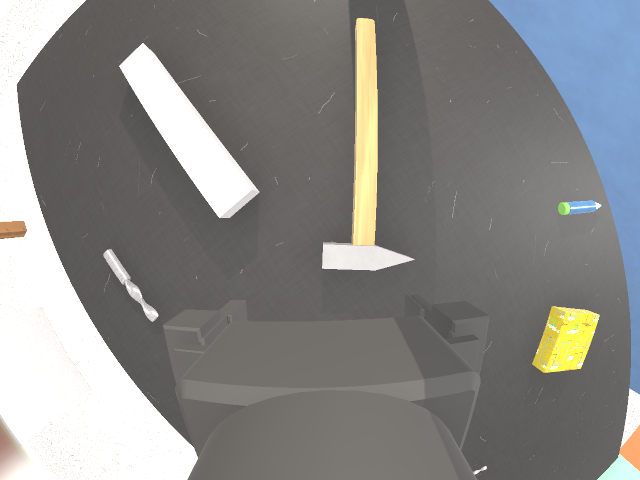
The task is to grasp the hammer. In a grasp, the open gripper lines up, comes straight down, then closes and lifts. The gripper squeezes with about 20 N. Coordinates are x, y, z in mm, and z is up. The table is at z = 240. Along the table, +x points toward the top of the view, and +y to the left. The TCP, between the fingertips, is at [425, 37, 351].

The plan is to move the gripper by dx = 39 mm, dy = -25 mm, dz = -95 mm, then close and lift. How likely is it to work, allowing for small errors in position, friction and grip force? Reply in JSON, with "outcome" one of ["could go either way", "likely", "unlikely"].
{"outcome": "could go either way"}

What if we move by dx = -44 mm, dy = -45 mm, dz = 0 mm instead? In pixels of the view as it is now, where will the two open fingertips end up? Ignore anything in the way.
[330, 390] and [463, 374]

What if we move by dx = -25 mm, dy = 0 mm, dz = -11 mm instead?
[255, 351] and [396, 347]
